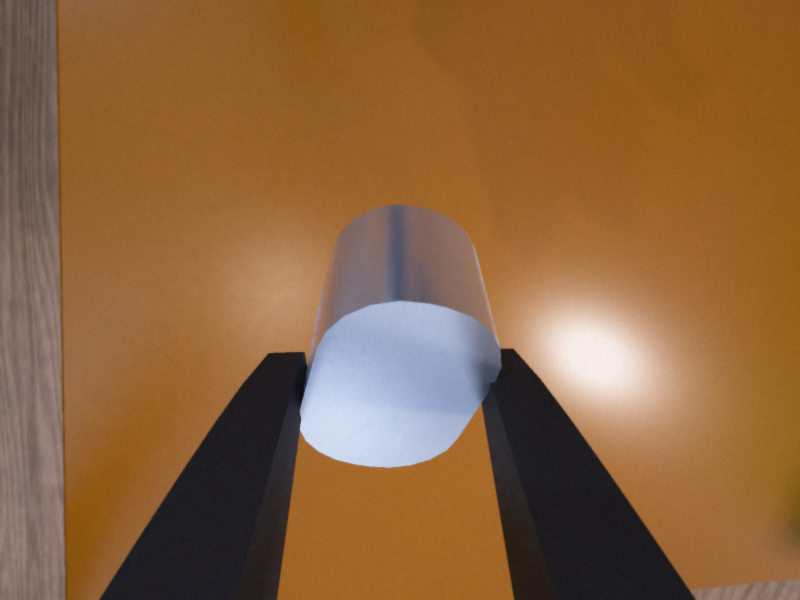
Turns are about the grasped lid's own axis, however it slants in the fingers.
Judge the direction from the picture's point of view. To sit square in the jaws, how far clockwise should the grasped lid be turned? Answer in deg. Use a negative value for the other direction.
-17
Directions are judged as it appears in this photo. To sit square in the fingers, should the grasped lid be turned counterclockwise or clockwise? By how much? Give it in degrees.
Counterclockwise, 17°
